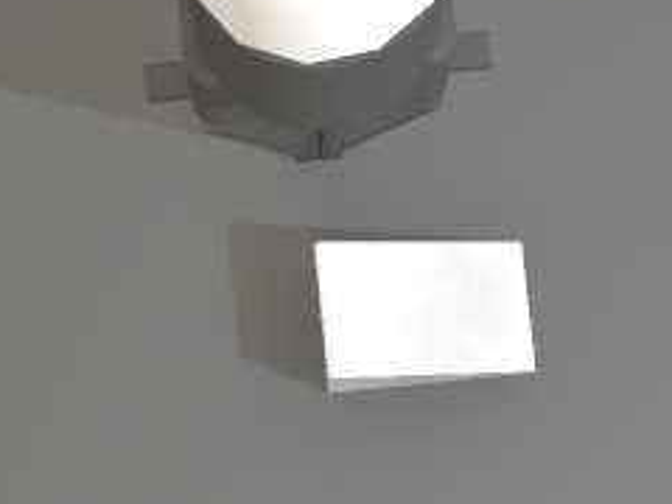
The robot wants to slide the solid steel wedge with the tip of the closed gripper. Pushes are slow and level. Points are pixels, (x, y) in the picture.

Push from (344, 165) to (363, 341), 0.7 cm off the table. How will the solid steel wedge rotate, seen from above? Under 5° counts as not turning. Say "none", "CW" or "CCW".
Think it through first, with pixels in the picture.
In the picture, it goes mostly down.
The center of mass is at (396, 315).
The push's line passes left of the center of mass.
Pushing down, left of the center of mass, turns it counterclockwise.
Answer: CCW
